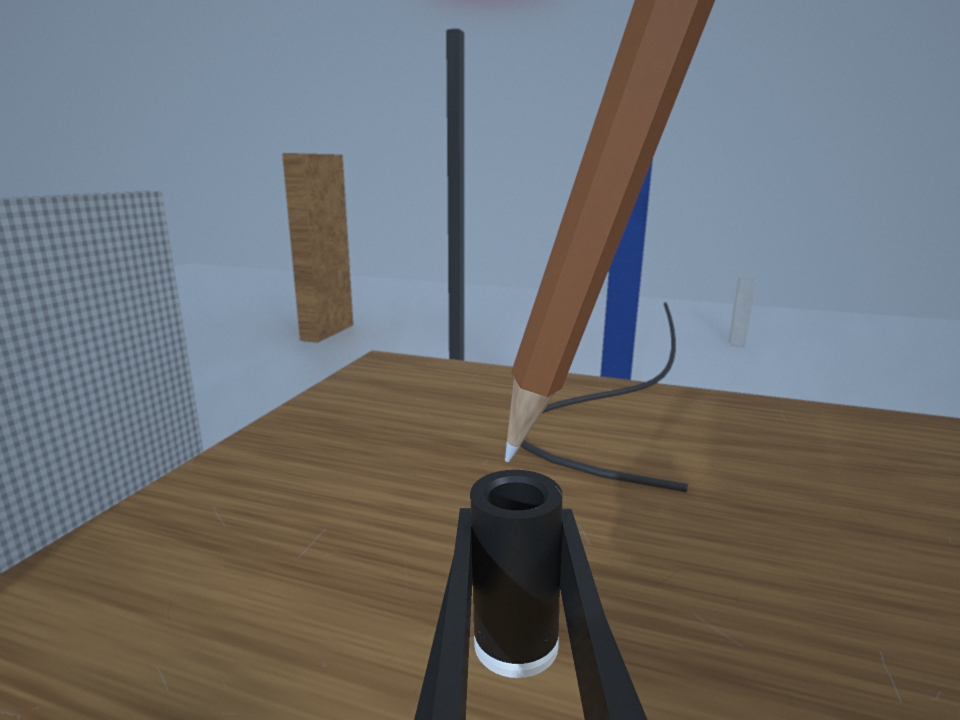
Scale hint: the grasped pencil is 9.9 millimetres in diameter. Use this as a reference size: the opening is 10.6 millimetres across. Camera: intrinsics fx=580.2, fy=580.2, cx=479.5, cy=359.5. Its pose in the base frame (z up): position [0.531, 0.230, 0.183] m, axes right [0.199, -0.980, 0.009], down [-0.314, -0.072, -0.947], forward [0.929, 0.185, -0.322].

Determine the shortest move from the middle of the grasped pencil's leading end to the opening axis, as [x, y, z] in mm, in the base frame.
[-8.2, -3.0, 0.1]
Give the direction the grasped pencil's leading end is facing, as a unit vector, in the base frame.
[0.17, 0.27, -0.95]
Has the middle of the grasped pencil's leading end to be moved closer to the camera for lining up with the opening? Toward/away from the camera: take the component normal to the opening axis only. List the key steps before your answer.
Leading end at [507, 460], opening at [516, 492]
Gap along the axis ≈ 2.2 mm
Pushed straight in, it lands at [507, 470]
Its miss has a component of 22.1 px farther from the camera
Scale that way ≈ 2.6 px/mm
Offset = 22.1 / 2.6 = 8.5 mm
=> yes
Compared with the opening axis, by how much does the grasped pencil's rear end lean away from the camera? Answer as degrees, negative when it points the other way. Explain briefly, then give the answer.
If it were straight, the grasped pencil would be seen about 62° from end-on
It's seen about 50° from end-on
Its rear end leans 62 - 50 = 12° closer to the camera, so its leading end points farther from the camera
=> -12
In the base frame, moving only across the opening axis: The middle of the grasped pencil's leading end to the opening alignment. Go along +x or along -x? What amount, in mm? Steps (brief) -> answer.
Move right ≈ 1.7 mm, along [0.15, -0.99, 0.03]
Move farther from the camera ≈ -8.5 mm, along [0.99, 0.15, -0.01]
x: 1.7 × 0.15 + -8.5 × 0.99 = -8.2 mm
=> 8.2 mm -x
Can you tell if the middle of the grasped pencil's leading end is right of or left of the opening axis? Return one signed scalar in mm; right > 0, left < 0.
-1.7
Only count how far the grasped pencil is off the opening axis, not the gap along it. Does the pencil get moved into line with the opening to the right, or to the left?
right
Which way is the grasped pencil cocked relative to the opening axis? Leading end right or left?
left
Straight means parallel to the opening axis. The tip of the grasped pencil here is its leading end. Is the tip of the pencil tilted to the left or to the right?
The tip is tilted to the left.
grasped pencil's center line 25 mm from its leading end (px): [544, 359]
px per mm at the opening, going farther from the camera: 2.8
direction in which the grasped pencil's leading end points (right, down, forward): [-0.24, 0.82, 0.52]
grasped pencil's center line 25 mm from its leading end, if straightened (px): [506, 342]
